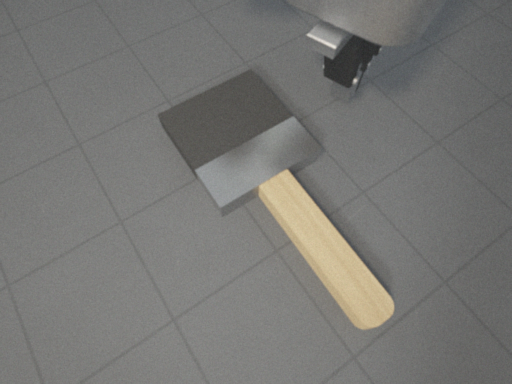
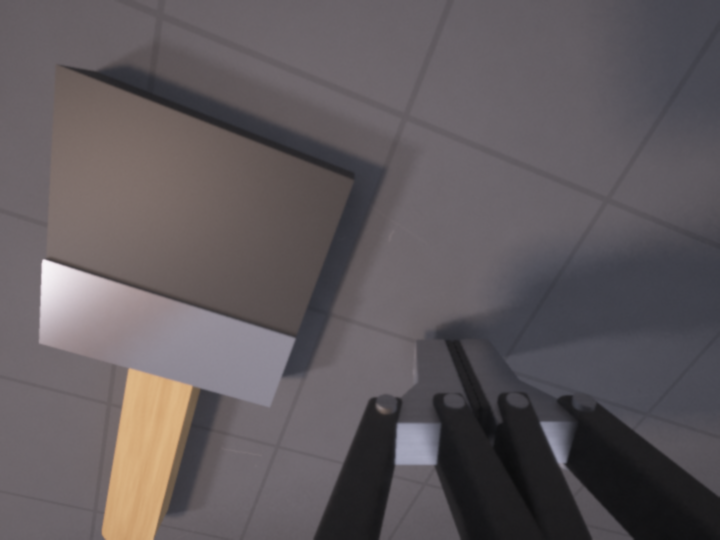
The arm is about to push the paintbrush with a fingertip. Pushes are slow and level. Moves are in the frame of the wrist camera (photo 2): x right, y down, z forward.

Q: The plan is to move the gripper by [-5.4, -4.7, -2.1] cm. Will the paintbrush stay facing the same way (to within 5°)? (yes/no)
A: no

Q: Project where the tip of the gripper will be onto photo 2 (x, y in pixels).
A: [256, 189]

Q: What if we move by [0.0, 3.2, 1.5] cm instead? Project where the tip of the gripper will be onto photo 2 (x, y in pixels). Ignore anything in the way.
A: [439, 439]
